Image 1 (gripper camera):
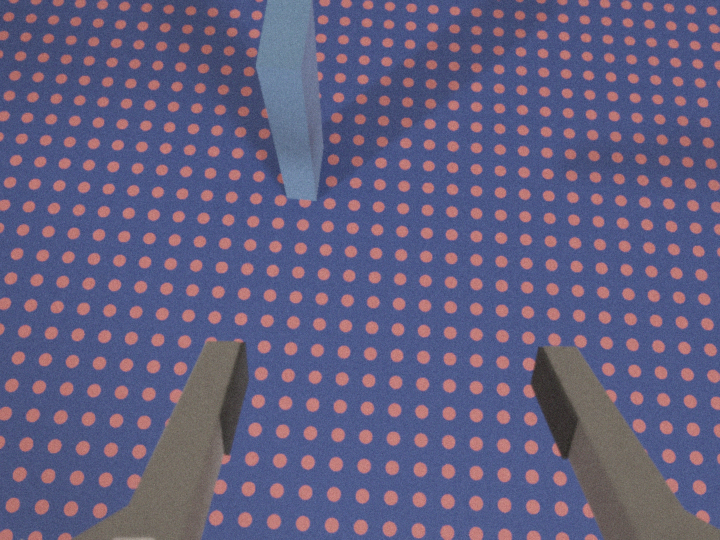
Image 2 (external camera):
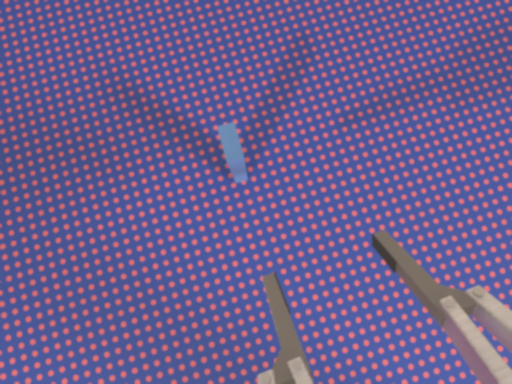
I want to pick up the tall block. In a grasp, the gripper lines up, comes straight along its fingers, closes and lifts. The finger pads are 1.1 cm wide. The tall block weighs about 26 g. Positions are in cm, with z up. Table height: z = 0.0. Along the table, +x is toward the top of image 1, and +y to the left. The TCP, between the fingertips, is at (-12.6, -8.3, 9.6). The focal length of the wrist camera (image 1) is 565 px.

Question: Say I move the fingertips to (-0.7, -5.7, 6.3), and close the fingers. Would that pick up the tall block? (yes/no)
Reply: yes

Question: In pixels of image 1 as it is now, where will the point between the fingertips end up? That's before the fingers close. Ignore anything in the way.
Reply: (302, 23)

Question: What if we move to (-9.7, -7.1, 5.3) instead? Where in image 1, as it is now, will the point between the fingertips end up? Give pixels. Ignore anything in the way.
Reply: (339, 287)

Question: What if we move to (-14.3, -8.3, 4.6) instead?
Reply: (379, 440)

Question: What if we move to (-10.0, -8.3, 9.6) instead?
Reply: (389, 251)
